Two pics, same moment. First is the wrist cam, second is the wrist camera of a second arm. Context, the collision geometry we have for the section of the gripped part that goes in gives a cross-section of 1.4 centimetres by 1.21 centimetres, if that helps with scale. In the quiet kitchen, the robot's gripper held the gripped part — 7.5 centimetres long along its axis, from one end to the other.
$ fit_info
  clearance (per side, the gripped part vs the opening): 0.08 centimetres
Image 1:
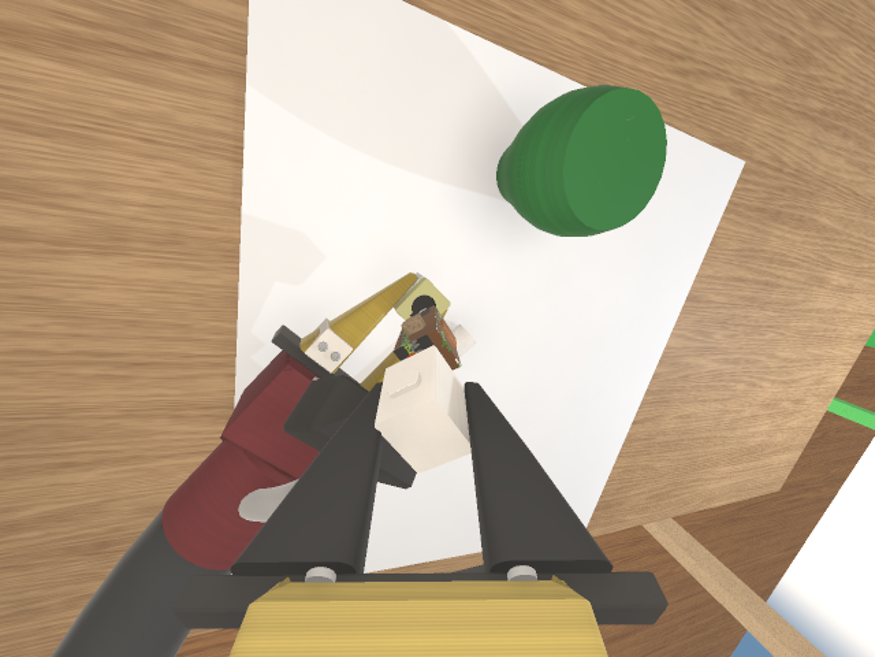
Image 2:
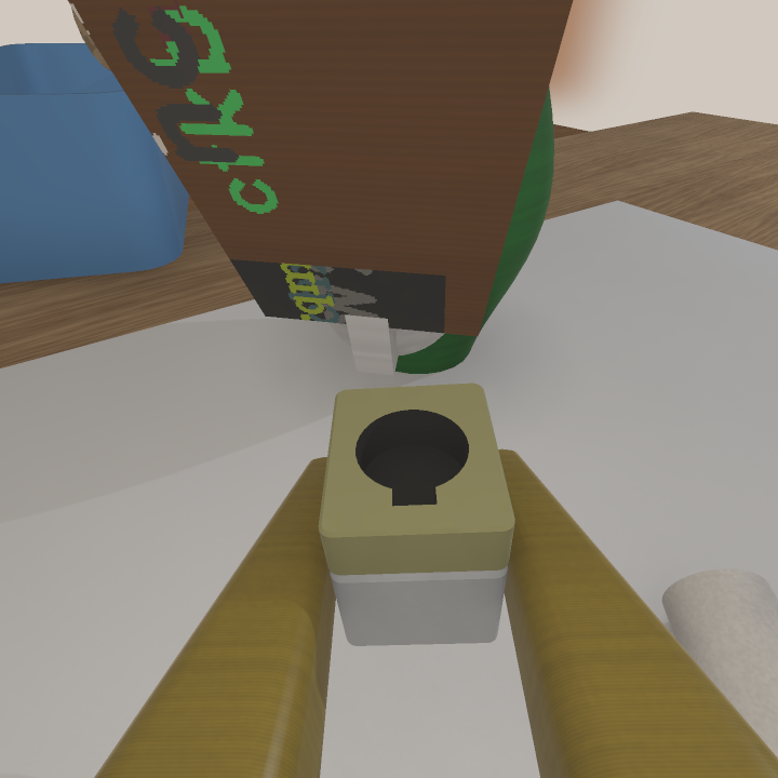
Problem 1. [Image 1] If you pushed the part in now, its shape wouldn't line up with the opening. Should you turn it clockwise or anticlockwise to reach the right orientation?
Turn it anticlockwise.
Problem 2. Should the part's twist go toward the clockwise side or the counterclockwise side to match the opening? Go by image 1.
counterclockwise
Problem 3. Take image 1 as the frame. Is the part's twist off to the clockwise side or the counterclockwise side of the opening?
clockwise
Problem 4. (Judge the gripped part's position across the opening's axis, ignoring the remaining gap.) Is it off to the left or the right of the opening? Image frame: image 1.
left
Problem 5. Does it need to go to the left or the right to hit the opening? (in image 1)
right
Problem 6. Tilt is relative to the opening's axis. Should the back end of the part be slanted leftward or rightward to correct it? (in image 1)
It should be slanted rightward.
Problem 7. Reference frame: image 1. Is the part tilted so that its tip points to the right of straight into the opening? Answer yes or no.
yes
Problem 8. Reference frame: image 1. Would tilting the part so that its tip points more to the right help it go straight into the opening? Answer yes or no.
no
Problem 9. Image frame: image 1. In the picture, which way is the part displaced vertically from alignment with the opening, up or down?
Down
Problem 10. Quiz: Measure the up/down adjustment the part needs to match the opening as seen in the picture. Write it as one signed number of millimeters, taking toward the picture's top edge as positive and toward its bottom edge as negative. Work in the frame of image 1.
+0.6 mm
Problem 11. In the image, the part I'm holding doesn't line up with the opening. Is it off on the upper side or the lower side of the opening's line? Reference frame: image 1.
lower
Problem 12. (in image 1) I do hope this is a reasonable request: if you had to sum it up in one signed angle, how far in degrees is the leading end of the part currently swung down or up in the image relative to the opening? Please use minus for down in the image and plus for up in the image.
+12°
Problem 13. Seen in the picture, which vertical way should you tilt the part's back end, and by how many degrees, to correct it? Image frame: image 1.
Up, 12°
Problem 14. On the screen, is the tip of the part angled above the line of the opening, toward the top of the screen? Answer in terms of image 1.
Yes
